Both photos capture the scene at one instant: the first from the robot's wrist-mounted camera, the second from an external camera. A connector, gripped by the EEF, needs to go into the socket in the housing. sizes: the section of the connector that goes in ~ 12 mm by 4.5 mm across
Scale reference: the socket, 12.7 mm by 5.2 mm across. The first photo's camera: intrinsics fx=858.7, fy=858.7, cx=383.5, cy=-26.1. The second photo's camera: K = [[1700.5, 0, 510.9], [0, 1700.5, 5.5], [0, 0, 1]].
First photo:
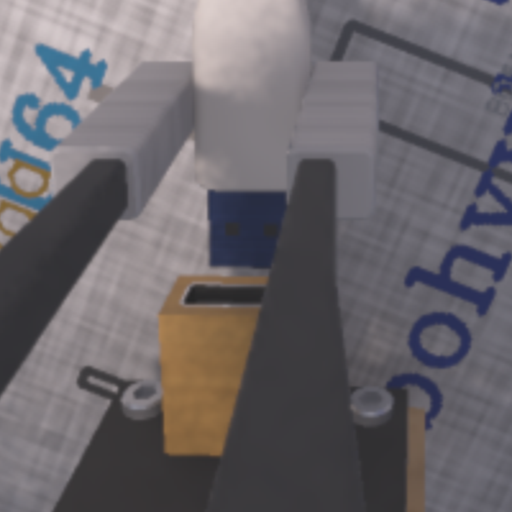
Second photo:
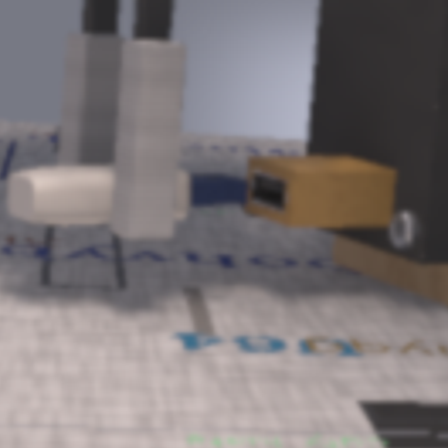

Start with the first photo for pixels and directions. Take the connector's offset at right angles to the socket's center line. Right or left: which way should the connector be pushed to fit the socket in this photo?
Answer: It should be pushed to the left.
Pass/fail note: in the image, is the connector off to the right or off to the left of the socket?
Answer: Off to the right
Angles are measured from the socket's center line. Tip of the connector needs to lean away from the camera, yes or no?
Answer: Yes
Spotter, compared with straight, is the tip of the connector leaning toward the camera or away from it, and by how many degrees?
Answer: Toward the camera, 2°
